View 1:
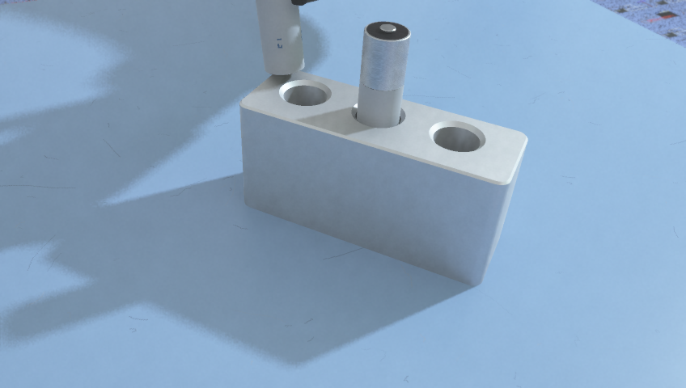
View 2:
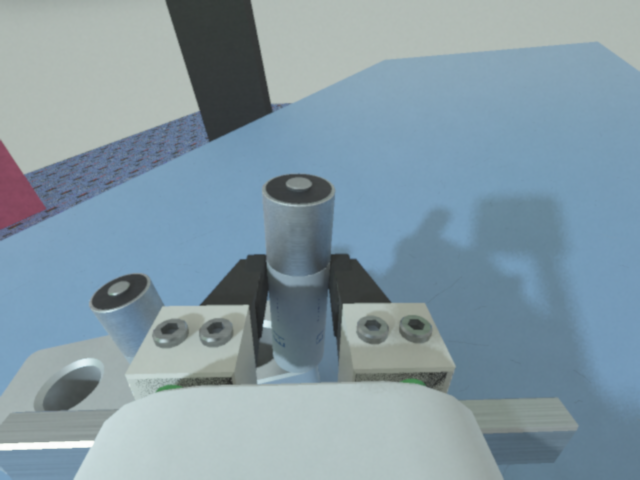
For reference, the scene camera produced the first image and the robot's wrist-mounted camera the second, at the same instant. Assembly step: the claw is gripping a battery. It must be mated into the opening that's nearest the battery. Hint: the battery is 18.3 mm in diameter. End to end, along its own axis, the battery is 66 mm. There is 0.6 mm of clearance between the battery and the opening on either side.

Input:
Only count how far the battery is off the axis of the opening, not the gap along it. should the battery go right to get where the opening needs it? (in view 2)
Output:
no
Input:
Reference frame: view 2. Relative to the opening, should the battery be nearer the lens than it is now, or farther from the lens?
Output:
Farther
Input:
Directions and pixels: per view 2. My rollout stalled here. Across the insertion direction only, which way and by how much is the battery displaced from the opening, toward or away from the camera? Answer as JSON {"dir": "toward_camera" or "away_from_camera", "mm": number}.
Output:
{"dir": "toward_camera", "mm": 13.1}
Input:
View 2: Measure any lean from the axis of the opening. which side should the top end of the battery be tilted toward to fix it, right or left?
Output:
left
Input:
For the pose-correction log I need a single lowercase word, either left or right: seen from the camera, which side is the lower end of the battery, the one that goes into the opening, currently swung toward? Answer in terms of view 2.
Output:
left
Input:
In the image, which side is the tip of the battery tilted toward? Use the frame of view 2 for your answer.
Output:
Left
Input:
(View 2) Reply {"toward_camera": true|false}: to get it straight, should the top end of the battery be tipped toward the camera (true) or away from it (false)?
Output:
{"toward_camera": false}
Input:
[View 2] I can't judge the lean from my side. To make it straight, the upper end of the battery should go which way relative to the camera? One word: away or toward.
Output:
away
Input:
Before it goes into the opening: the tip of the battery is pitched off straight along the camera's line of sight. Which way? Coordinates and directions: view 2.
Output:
Away from the lens
